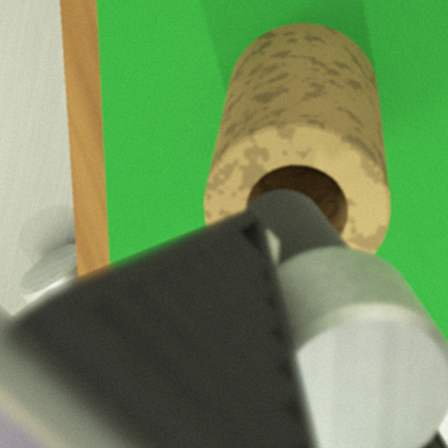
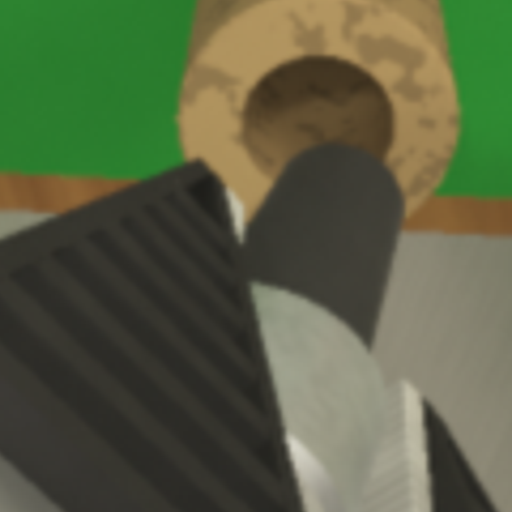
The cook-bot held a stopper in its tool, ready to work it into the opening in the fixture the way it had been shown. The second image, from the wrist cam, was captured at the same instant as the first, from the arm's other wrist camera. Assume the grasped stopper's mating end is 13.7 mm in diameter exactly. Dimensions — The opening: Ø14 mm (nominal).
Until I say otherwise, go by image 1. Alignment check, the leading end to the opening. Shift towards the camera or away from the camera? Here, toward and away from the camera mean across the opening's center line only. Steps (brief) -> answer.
Image 1: leading end at [279, 231], opening at [296, 211]
Image 2: leading end at [340, 200], opening at [317, 126]
Let g be the gap along the axis, d the offset away from image 1's camera, and s the offset to the right in image 1
s ≈ -2.1 mm
In image 1 it looks 2.7 mm out along the axis: 0.46 g + 0.89 d + 0.01 s = 2.7
In image 2 it looks 6.3 mm out along the axis: 0.44 g - 0.9 d - 0.07 s = 6.3
Solving: g = 9.8 mm, d = -2.0 mm
So: away
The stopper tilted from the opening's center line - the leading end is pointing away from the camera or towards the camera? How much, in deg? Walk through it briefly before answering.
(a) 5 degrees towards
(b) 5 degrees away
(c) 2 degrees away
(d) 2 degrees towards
Leading end at [279, 231]
30 mm back along its center line: [337, 347]
If it were straight, that would be at [268, 369]
The difference has a component of 21.4 px towards the camera
At about 8.05 px/mm, that's 21.4 / 8.05 = 2.7 mm
Its rear end leans asin(2.7 / 30) = 5° that way, so its leading end points away from the camera
So: b
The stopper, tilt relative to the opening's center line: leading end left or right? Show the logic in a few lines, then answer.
Leading end at [279, 231]
30 mm back along its center line: [337, 347]
If it were straight, that would be at [268, 369]
The difference has a component of 67.4 px right
At about 9.78 px/mm, that's 67.4 / 9.78 = 6.9 mm
Its rear end leans asin(6.9 / 30) = 13° that way, so its leading end points left
So: left
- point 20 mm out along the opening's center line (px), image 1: [292, 287]
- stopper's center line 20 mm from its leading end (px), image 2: [280, 339]
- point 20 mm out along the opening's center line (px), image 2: [317, 236]
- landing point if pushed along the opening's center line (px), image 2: [339, 148]
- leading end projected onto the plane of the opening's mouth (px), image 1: [282, 196]
